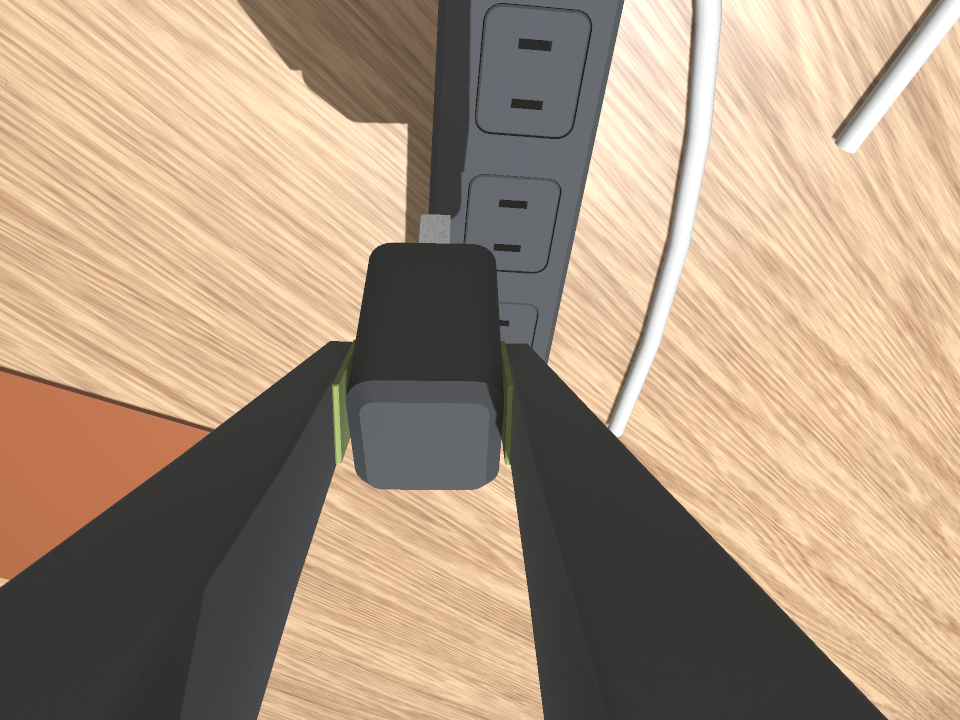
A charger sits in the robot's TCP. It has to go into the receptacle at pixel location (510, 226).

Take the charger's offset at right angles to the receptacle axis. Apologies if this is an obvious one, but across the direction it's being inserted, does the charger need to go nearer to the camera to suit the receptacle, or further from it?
further

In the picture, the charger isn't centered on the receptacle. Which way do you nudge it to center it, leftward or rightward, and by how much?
Rightward, 17.3 mm

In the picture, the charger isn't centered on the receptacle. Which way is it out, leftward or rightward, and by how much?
Leftward, 17.3 mm

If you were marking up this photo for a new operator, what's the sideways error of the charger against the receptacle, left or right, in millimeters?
Left, 17.3 mm

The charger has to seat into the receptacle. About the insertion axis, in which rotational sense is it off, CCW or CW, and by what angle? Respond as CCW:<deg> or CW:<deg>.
CCW:3

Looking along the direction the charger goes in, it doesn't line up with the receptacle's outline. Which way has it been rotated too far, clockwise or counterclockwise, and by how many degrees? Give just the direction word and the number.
counterclockwise 3
